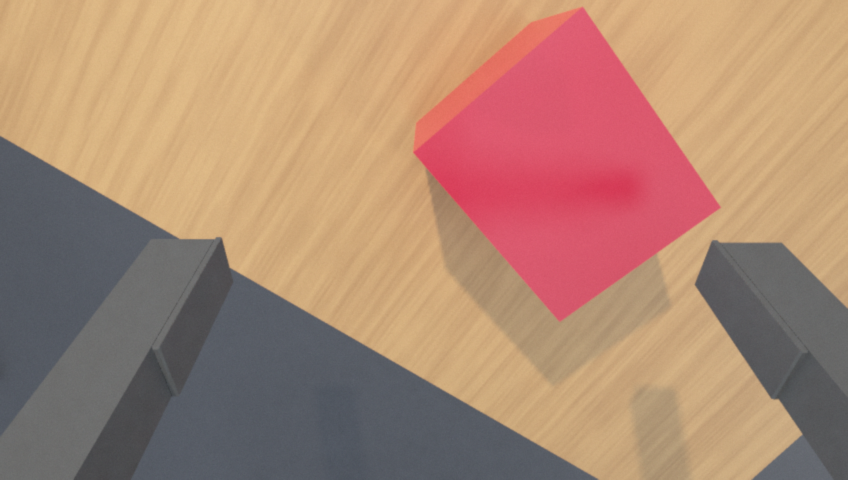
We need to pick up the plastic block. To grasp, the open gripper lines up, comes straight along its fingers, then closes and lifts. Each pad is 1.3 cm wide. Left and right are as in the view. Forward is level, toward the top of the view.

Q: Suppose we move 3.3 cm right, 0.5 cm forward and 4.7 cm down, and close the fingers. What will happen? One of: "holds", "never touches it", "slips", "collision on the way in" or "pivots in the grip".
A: holds

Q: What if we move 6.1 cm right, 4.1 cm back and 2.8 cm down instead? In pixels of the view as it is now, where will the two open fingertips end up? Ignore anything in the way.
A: [481, 350] and [832, 352]

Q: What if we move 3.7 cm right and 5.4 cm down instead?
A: [401, 197] and [731, 199]
